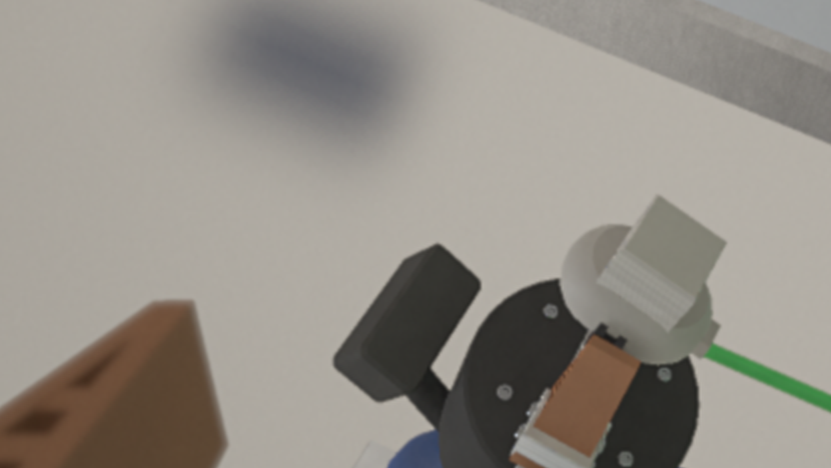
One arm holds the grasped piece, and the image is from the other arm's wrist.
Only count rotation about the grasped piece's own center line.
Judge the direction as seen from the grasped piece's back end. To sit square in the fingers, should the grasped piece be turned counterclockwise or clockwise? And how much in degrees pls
clockwise, 4°
